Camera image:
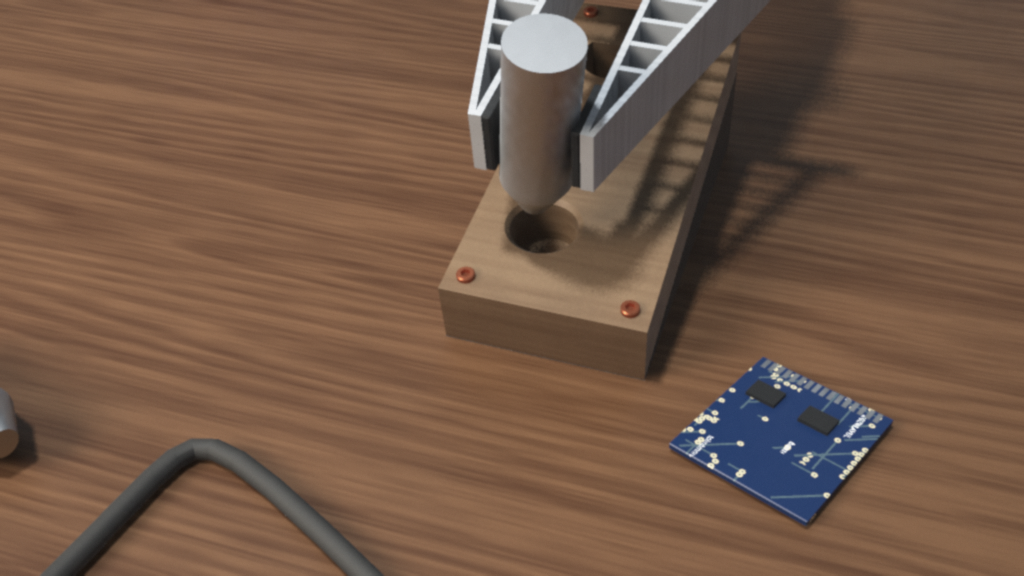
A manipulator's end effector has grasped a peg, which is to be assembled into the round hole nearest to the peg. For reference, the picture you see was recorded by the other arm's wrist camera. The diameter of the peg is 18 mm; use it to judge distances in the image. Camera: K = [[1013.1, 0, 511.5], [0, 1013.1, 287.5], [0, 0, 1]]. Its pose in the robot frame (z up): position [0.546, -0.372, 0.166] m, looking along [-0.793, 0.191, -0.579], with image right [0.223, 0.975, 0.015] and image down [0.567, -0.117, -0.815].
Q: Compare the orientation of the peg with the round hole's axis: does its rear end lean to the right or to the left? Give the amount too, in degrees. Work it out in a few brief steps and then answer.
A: Tip at (534, 203)
50 mm back along its center line: (543, 52)
If it were straight, that would be at (524, 34)
The difference has a component of 18.6 px to the right
At about 4.73 px/mm, that's 18.6 / 4.73 = 3.9 mm
Its rear end leans asin(3.9 / 50) = 4° that way, so its tip points to the left
Answer: Right, 4 deg

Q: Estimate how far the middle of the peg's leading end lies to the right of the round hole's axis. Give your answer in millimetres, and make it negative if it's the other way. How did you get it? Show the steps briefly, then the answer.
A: Tip at (534, 203), round hole at (543, 224)
Gap along the axis ≈ 12.4 mm
Pushed straight in, it lands at (537, 238)
Its miss has a component of 7.6 px to the left
Scale that way ≈ 3.84 px/mm
Offset = 7.6 / 3.84 = 2.0 mm
Answer: -2.0

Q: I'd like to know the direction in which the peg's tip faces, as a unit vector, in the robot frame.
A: [-0.34, 0.07, -0.94]

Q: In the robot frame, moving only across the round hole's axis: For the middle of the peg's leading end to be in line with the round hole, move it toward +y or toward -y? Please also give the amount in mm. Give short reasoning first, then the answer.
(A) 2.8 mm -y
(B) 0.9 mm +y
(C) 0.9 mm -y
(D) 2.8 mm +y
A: Move to the right ≈ 2.0 mm, along [0.21, 0.97, 0.08]
Move away from the viewer ≈ 4.7 mm, along [-0.95, 0.19, 0.23]
y: 2.0 × 0.97 + 4.7 × 0.19 = 2.8 mm
Answer: D

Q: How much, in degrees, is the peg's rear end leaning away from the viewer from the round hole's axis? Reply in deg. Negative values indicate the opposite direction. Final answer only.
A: -7

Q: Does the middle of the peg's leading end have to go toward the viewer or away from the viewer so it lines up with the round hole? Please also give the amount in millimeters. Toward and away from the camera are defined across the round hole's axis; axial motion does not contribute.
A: Away, 4.7 mm

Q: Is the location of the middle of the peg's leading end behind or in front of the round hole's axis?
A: In front

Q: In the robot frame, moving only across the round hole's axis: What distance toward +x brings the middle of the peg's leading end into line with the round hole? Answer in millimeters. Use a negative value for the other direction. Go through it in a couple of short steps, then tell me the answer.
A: Move to the right ≈ 2.0 mm, along [0.21, 0.97, 0.08]
Move away from the viewer ≈ 4.7 mm, along [-0.95, 0.19, 0.23]
x: 2.0 × 0.21 + 4.7 × -0.95 = -4.0 mm
Answer: -4.0

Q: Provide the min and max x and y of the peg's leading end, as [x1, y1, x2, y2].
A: [521, 193, 548, 214]

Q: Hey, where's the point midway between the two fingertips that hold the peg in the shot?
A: (531, 153)

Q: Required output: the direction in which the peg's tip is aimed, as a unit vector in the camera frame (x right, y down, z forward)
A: [-0.02, 0.57, 0.82]

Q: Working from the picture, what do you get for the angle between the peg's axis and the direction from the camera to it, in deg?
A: 39 deg

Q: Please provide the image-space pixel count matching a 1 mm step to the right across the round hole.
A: 3.8

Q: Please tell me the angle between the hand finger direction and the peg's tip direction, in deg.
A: 95 deg

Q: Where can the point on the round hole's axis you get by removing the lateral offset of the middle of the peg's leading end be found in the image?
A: (541, 190)
